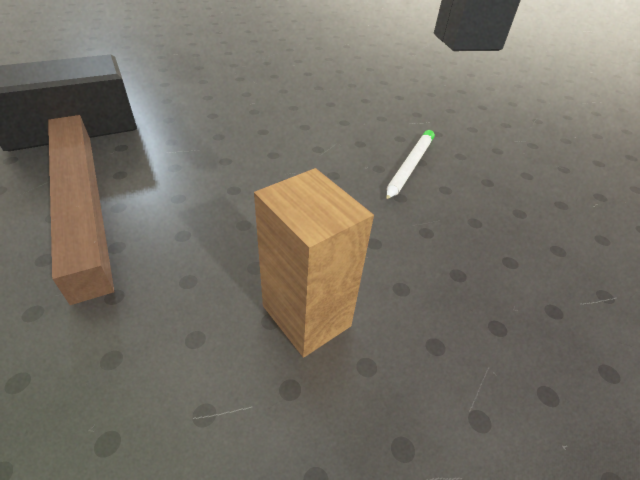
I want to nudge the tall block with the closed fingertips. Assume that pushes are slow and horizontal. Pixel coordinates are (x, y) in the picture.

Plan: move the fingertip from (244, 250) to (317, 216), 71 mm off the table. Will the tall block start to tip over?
Yes.
